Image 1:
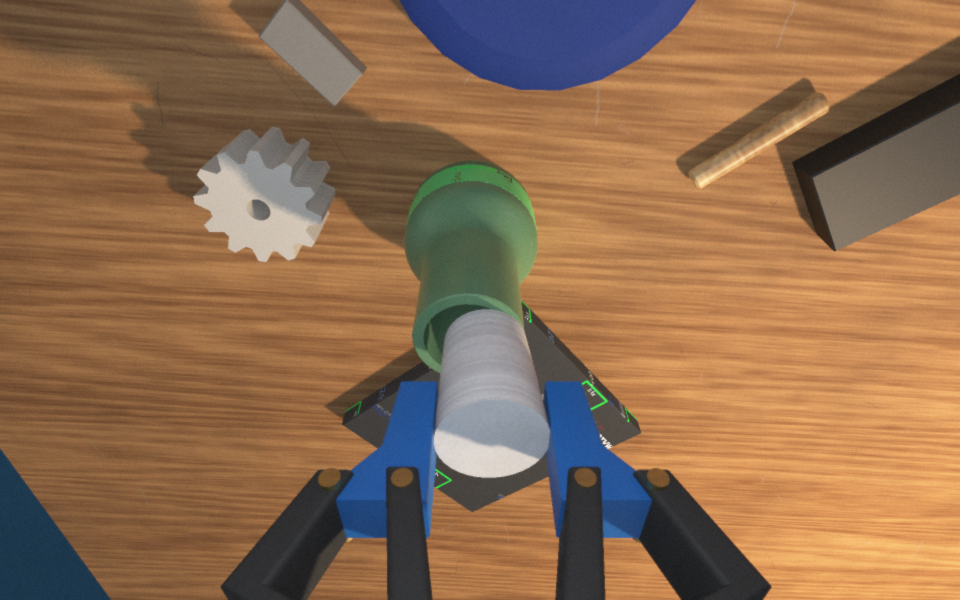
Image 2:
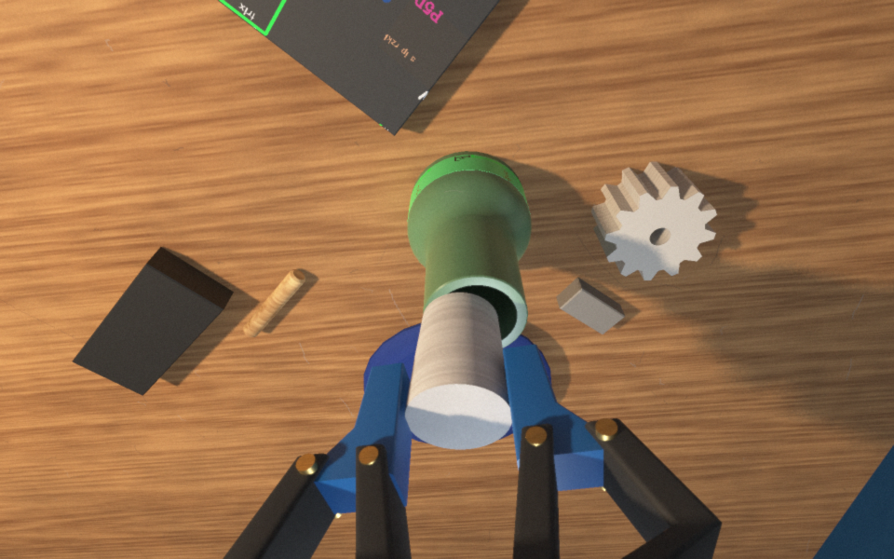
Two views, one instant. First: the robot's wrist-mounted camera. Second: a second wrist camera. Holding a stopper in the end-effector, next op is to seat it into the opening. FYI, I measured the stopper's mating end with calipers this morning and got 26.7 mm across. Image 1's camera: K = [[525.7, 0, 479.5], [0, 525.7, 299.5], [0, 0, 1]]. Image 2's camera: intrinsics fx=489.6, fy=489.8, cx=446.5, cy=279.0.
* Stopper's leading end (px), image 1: (485, 342)
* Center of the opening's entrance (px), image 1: (468, 340)
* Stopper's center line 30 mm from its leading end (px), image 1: (490, 418)
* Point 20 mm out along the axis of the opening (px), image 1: (467, 388)
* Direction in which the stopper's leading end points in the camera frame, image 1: [-0.04, -0.58, 0.82]
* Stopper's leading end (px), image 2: (460, 321)
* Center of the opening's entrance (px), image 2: (475, 318)
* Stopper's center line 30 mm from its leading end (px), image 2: (458, 396)
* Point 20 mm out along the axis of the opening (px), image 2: (478, 363)
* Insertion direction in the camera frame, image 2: [0.00, -0.60, 0.80]
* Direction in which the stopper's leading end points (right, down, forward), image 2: [0.03, -0.62, 0.78]
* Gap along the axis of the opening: 0.7 mm
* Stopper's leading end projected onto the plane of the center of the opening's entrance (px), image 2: (460, 320)
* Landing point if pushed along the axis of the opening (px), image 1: (485, 340)

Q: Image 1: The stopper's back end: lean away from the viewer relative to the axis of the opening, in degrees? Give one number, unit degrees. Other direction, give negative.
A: -1

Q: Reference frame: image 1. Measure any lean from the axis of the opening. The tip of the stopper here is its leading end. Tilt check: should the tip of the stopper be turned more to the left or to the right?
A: right

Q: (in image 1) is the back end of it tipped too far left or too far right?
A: right
